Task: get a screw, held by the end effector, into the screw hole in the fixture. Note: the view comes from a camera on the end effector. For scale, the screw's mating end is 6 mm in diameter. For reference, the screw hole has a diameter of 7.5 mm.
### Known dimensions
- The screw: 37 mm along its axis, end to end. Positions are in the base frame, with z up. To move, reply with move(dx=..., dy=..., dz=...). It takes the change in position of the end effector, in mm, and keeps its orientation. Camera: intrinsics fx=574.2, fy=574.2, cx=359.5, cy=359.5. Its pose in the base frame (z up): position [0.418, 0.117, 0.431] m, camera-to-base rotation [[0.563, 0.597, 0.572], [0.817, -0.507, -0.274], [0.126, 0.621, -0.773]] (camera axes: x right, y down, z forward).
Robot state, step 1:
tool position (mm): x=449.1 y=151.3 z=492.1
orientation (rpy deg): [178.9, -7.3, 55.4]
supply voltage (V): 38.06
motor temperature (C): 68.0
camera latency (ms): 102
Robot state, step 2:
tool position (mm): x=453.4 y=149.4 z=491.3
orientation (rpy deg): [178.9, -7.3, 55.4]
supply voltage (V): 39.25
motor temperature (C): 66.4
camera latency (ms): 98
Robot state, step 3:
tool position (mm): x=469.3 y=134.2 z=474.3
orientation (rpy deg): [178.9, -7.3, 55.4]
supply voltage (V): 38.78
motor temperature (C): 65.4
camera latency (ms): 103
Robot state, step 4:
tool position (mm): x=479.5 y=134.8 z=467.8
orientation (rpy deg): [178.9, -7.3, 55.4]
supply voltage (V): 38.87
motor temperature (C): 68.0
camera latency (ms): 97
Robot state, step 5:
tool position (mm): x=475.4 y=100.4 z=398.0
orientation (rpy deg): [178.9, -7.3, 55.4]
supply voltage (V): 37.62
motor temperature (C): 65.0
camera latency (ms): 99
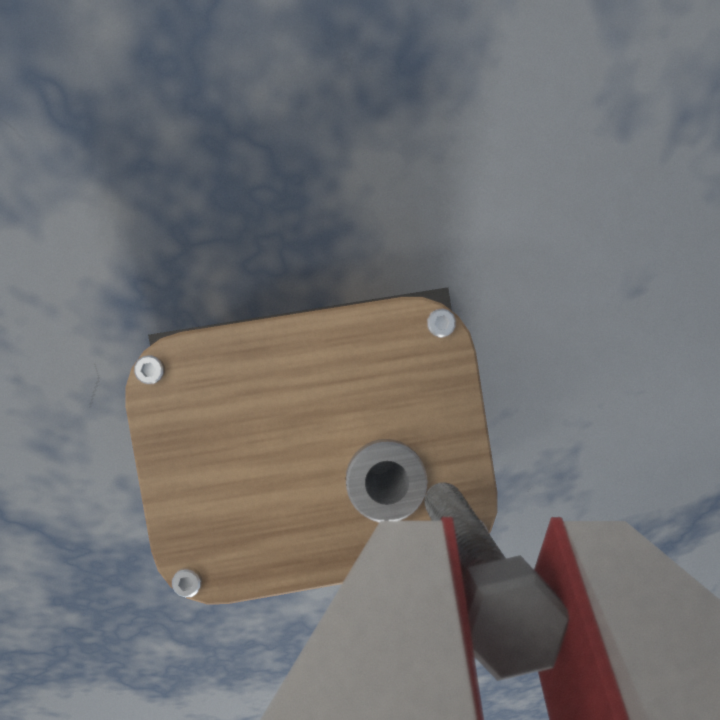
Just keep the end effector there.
move(dx=0.0, dy=0.0, dz=0.0)

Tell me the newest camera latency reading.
99 ms

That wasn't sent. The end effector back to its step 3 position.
move(dx=-6.1, dy=33.8, dz=76.3)
